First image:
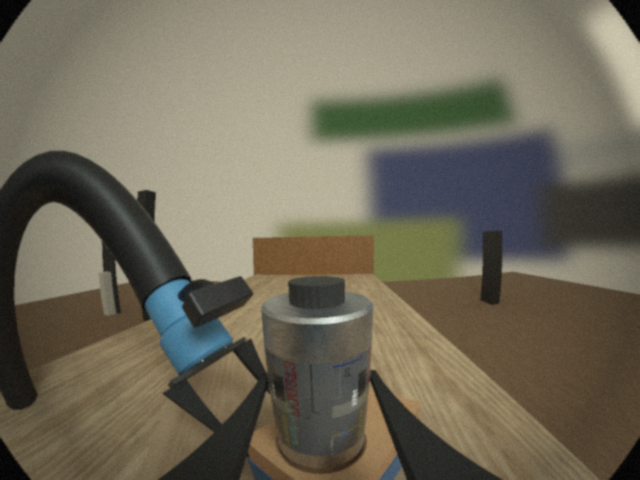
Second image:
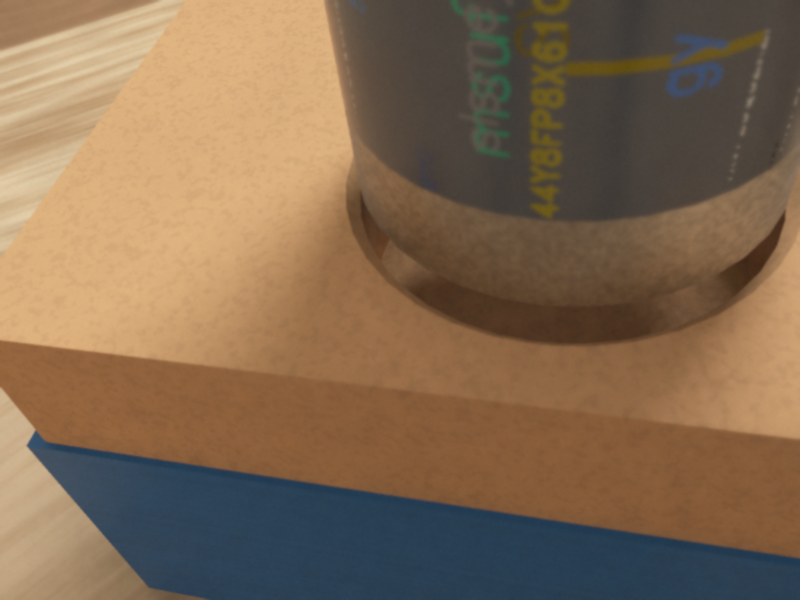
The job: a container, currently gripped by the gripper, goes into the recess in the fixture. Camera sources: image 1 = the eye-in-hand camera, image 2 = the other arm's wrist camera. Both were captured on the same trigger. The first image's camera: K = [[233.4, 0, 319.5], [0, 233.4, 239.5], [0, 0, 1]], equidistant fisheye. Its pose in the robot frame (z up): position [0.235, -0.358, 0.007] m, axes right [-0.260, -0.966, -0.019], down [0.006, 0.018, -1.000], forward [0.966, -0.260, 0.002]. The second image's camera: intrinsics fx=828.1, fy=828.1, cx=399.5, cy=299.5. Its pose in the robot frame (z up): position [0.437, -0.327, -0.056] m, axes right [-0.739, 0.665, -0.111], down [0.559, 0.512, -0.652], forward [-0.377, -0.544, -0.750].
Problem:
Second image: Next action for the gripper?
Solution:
It's lined up and straight, so push it straight in.
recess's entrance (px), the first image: (321, 440)
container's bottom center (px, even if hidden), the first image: (320, 437)
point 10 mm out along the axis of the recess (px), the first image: (320, 431)
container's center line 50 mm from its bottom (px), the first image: (319, 389)
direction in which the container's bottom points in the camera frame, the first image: [0.02, 1.00, 0.00]
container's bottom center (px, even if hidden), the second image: (566, 155)
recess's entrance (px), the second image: (564, 170)
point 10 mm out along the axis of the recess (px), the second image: (567, 117)
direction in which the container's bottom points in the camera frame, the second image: [0.11, 0.65, 0.75]
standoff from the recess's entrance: 2.8 mm
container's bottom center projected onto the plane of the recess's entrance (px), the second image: (565, 170)
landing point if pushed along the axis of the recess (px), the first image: (320, 440)
